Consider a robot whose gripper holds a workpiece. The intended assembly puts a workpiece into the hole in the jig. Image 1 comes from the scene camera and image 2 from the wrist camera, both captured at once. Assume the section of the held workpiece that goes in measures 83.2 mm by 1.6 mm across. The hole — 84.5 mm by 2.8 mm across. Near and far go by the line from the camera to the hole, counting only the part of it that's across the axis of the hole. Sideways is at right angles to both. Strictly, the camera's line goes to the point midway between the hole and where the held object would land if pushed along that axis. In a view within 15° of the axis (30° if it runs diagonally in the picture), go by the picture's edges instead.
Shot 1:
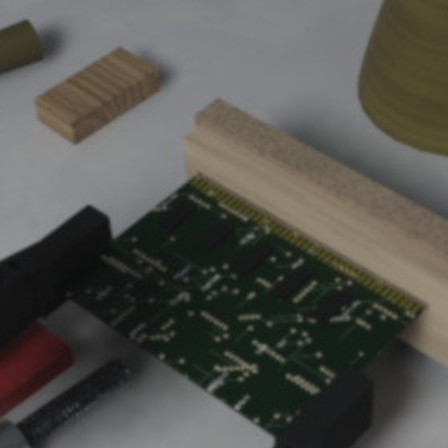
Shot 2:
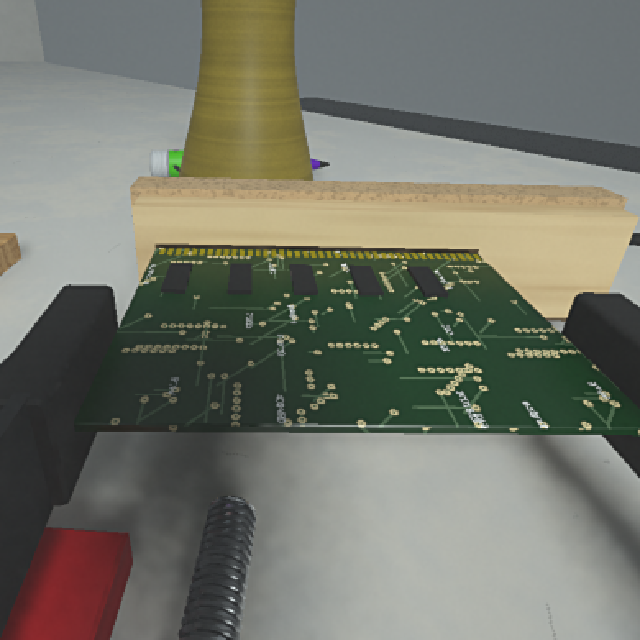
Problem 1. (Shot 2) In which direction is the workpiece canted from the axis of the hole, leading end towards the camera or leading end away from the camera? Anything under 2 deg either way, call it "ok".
ok
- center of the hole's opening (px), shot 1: (307,237)
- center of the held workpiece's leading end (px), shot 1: (304,239)
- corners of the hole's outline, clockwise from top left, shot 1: (199,171), (426,302), (425,309), (199,178)
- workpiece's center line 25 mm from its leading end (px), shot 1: (246,290)
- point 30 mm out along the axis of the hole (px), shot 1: (237,298)
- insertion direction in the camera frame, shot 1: [0.64, -0.56, 0.53]
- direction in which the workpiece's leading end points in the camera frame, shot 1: [0.64, -0.56, 0.53]
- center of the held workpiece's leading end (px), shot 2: (318,253)
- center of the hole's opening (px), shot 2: (318,251)
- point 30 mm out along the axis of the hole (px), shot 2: (337,315)
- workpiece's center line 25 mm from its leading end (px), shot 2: (333,305)
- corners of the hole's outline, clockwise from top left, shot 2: (158,243), (476,249), (473,259), (159,253)
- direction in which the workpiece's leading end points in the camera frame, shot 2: [-0.02, -0.42, 0.91]
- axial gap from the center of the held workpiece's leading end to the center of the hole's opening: 1 mm
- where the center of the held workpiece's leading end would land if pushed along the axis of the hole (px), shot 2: (317,251)
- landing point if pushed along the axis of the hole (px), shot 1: (306,237)

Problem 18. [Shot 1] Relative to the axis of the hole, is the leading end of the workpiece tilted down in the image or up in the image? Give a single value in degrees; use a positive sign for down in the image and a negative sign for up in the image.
0
